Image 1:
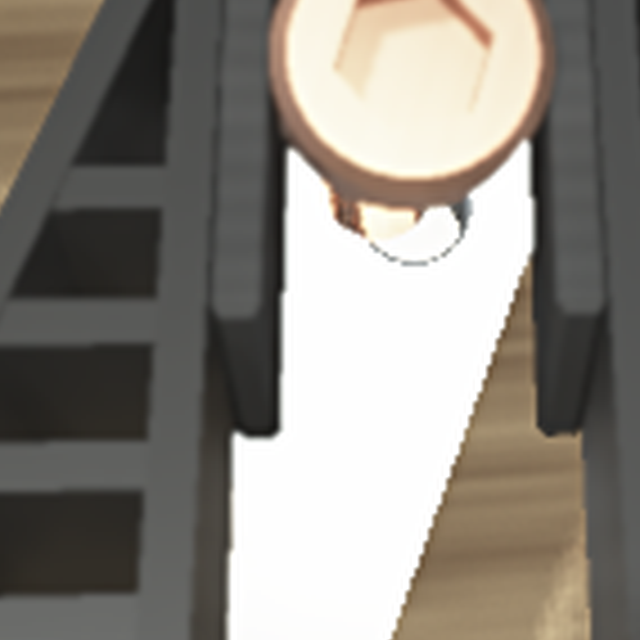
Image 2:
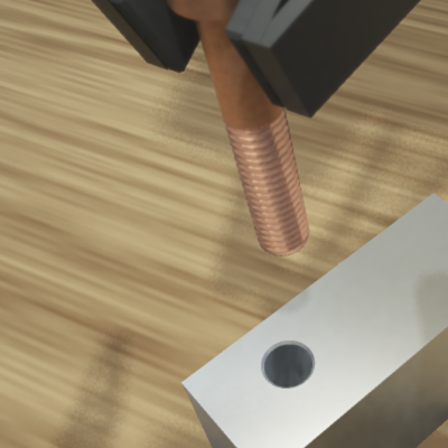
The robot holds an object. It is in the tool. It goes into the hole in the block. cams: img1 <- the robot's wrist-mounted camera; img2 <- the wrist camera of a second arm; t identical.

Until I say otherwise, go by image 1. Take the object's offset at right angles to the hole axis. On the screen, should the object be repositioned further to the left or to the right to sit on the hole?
It should be repositioned further to the right.
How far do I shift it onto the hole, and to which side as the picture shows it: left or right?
2.6 mm to the right
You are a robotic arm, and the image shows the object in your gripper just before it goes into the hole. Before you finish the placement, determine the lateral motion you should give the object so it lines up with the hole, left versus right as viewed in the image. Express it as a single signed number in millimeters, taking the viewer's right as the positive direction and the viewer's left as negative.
+2.6 mm
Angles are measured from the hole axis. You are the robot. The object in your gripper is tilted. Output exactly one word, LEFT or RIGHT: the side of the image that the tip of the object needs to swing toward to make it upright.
RIGHT
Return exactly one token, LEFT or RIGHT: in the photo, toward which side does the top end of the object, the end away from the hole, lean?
RIGHT
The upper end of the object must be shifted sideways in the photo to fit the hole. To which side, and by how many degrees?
Left, 3°
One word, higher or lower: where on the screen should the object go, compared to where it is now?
higher
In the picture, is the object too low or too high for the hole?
It's too low in the picture.
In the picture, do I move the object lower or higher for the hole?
Move it higher in the picture.
